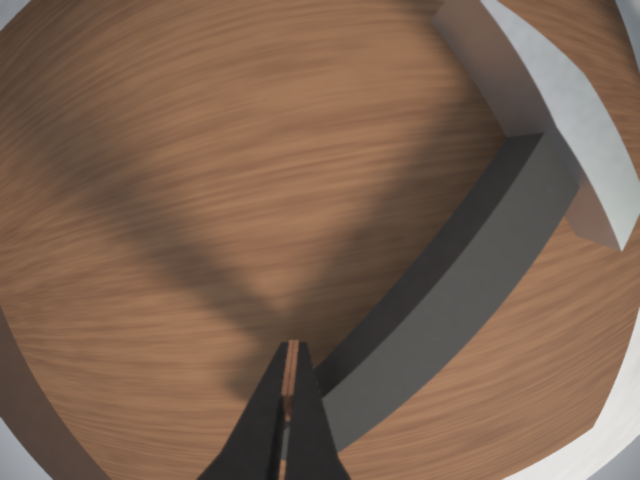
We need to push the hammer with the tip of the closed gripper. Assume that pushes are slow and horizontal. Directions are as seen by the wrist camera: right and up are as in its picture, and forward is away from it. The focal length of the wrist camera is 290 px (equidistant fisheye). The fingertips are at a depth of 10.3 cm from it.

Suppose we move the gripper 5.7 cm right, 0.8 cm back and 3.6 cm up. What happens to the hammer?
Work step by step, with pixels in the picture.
The push goes from (295, 352) to (455, 257).
In the picture, it goes mostly right.
The center of mass is at (561, 155). Projected to the push's height, it's at (544, 155).
The push's line passes below the center of mass.
Pushing right, below the center of mass, turns it counterclockwise.
Answer: It slides, and turns counterclockwise by about 15° (seen from above).
